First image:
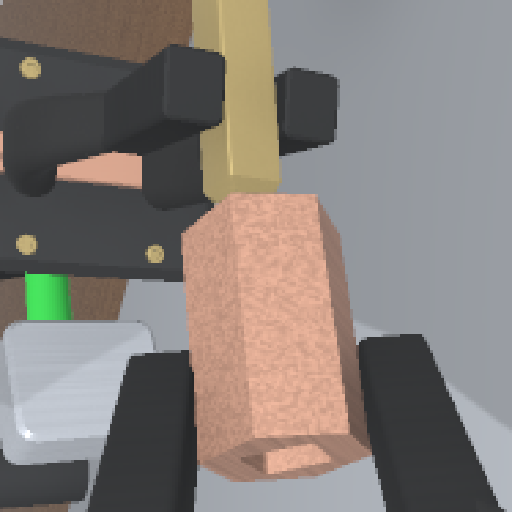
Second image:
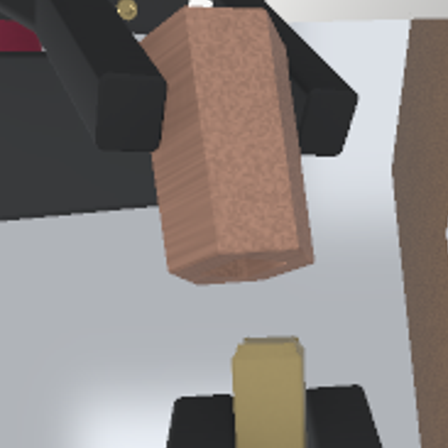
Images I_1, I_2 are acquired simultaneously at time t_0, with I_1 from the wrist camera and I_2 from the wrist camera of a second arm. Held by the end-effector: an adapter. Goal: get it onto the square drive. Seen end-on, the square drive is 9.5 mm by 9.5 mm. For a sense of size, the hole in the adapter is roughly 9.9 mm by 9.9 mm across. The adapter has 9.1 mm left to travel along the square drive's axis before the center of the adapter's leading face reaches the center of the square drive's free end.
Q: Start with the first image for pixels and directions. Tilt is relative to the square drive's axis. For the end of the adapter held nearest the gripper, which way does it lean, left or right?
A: right
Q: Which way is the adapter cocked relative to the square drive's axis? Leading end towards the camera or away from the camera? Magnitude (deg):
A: away, 16.1 degrees
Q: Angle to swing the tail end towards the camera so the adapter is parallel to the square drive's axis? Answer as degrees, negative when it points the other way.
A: -16.1
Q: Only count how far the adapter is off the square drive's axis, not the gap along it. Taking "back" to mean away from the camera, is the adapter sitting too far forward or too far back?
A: too far forward
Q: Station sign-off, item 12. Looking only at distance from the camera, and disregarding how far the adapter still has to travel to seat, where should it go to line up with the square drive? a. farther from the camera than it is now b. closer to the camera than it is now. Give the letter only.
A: a
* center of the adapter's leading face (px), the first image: x=262, y=232
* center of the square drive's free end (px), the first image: x=242, y=198
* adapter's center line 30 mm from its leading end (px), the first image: x=284, y=433
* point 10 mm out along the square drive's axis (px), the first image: x=247, y=260
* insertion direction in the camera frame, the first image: [-0.07, -0.99, 0.08]
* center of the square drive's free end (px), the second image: x=268, y=340
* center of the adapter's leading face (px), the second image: x=244, y=268
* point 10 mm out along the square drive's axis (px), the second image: x=264, y=266
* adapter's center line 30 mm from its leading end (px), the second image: x=216, y=69
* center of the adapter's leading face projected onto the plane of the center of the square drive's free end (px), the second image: x=247, y=329
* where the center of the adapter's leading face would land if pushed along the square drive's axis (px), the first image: x=257, y=170
